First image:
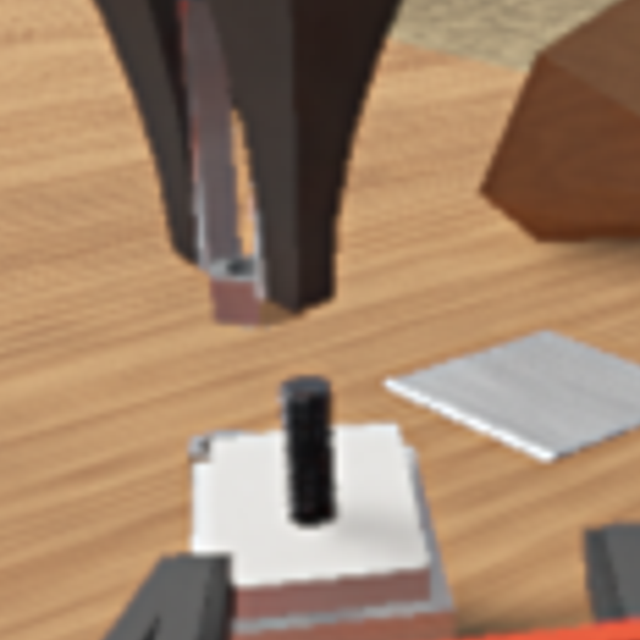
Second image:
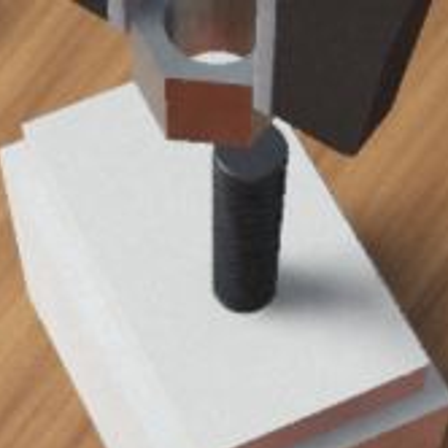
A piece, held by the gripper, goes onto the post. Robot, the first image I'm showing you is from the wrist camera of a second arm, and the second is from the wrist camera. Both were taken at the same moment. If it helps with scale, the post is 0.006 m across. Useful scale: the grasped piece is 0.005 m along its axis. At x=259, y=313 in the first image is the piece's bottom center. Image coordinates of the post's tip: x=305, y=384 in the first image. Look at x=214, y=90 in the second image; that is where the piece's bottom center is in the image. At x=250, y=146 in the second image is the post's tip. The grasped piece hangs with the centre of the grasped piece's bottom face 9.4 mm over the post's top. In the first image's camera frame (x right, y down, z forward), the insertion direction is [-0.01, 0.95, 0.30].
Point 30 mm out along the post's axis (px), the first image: x=290, y=115
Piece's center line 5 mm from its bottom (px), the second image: x=216, y=23

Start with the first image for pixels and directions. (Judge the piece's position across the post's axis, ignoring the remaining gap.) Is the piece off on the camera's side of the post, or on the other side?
the camera's side
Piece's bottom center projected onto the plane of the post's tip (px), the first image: x=264, y=396
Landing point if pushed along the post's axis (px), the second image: x=213, y=193

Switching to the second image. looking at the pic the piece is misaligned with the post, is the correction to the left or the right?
to the right
